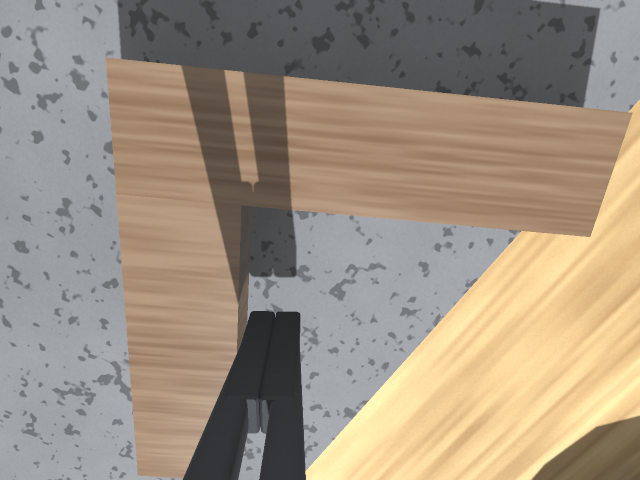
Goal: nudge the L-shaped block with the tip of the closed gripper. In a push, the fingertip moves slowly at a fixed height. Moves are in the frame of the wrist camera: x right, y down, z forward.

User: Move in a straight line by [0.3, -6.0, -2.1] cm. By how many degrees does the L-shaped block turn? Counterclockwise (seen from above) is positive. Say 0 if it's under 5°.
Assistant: 0

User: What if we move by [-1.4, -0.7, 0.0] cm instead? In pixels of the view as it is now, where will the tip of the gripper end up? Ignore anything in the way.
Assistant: [226, 300]

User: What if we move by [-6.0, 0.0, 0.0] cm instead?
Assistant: [61, 325]

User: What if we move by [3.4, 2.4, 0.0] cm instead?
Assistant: [398, 410]

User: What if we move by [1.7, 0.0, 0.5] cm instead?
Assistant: [337, 321]

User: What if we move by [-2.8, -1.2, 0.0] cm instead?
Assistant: [175, 282]
